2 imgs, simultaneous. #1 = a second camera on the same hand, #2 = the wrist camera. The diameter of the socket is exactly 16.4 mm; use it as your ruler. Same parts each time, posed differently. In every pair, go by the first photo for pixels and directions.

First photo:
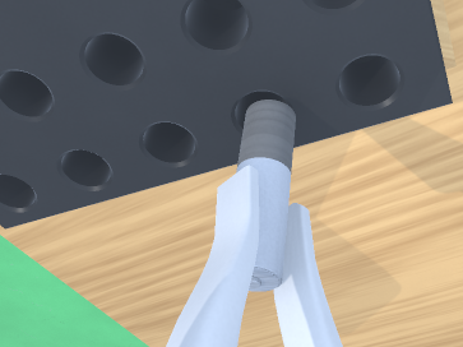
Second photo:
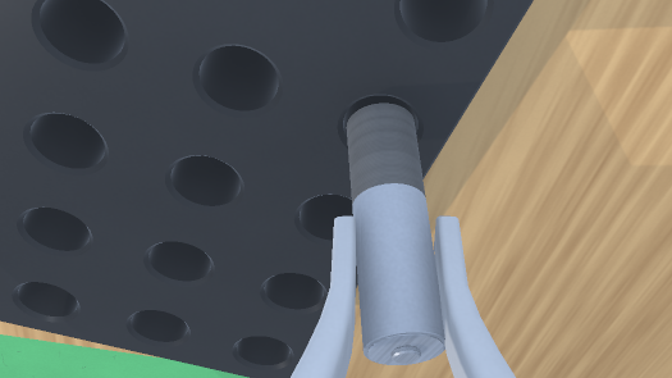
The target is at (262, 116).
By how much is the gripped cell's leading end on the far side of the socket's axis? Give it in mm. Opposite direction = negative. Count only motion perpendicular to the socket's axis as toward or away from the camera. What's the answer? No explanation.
-2.4
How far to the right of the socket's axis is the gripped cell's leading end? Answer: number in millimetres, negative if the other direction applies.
2.3
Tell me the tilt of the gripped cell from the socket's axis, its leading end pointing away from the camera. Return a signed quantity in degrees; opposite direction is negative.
-11.9

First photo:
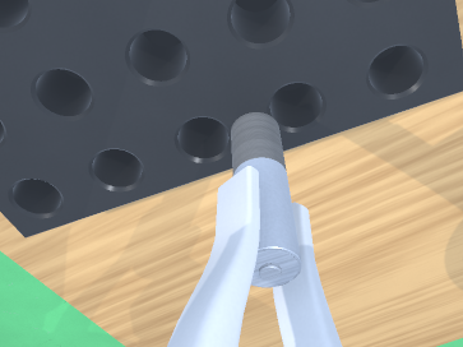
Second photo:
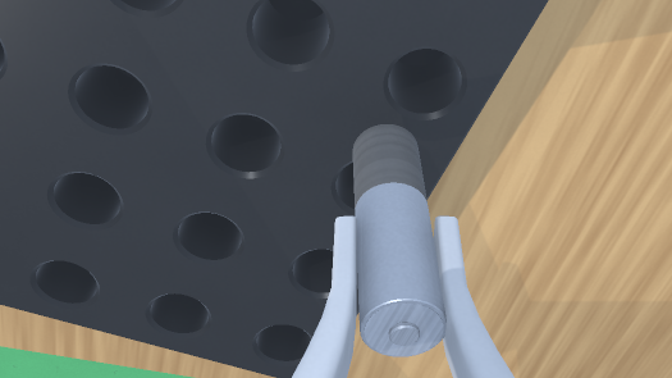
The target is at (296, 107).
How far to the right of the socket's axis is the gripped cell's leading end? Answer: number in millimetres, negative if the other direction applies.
-13.4
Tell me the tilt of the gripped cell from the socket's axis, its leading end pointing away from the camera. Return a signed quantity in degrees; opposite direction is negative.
-2.8
